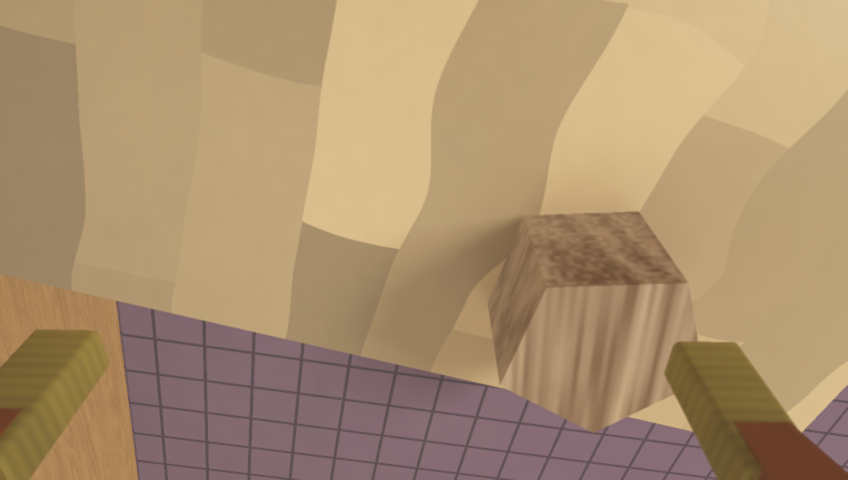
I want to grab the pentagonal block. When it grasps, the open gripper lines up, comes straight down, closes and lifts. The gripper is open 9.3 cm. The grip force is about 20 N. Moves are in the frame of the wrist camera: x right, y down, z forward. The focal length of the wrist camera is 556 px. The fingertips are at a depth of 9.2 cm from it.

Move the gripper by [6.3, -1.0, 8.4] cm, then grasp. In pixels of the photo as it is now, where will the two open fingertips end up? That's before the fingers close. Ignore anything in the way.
[455, 264] and [748, 269]

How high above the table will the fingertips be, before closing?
2.2 cm

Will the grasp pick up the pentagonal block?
Yes.

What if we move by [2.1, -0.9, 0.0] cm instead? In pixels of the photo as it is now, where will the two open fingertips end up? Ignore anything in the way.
[231, 294] and [791, 304]

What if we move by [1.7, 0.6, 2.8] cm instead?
[260, 351] and [690, 358]

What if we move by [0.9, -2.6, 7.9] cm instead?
[283, 212] and [585, 218]
